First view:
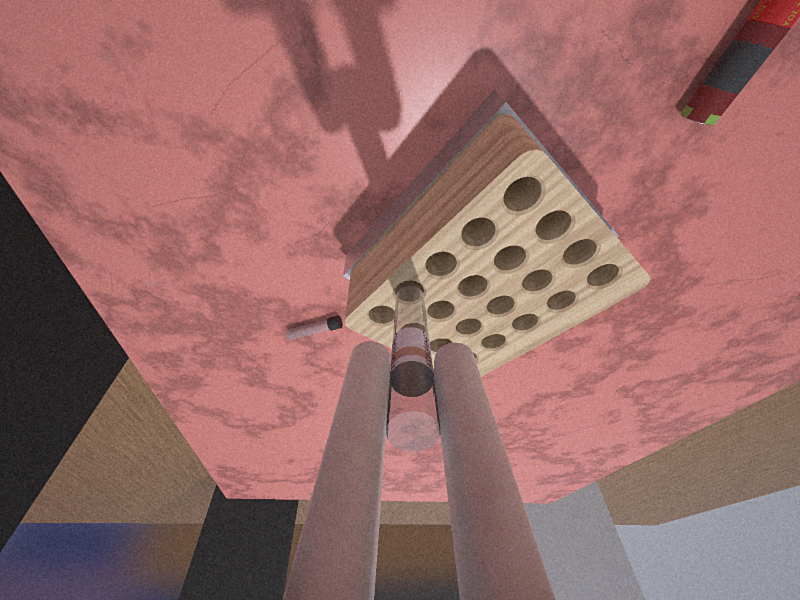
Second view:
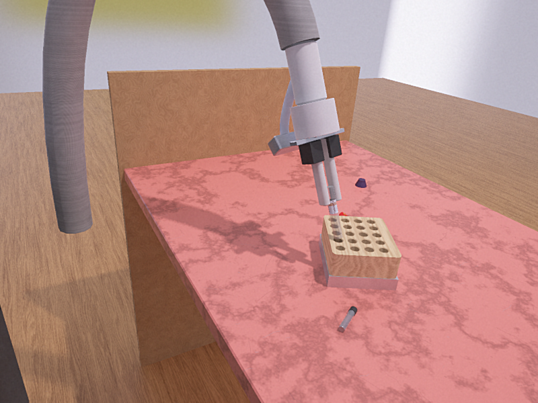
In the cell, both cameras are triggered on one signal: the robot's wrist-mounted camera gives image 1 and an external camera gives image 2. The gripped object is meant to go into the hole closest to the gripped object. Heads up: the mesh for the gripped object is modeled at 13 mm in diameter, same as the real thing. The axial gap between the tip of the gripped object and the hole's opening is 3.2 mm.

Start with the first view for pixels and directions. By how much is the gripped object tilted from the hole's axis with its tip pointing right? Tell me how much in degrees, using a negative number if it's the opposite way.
1
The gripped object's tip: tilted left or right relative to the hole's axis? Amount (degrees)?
Right, 1°
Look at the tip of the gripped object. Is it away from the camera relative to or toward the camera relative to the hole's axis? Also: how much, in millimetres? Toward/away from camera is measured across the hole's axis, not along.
Toward, 0.1 mm
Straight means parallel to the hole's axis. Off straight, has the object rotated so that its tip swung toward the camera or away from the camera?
Away from the camera
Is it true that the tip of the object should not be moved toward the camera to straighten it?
No
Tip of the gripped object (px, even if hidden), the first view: (409, 297)
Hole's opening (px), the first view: (409, 293)
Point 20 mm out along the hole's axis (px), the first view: (411, 326)
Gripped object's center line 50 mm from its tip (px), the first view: (411, 361)
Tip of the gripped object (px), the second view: (338, 238)
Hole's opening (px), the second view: (338, 239)
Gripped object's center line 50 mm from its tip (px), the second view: (332, 205)
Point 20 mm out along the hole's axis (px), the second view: (340, 228)
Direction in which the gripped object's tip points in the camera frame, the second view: [0.21, 0.96, 0.20]
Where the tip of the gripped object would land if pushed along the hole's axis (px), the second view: (338, 239)
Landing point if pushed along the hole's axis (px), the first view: (409, 292)
